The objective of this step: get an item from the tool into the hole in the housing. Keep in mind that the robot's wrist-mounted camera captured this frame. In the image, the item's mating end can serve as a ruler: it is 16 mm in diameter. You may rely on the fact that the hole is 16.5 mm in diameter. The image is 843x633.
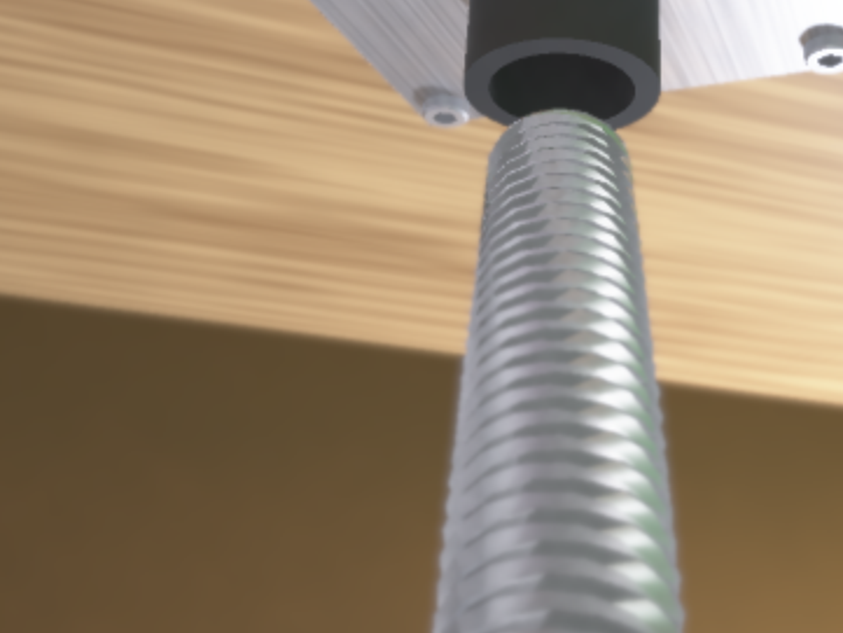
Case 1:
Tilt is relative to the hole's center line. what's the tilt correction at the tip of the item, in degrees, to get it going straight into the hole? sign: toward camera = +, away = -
+34°

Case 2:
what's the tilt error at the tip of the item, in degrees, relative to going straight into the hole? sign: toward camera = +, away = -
-34°

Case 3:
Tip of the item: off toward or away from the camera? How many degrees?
Away, 34°
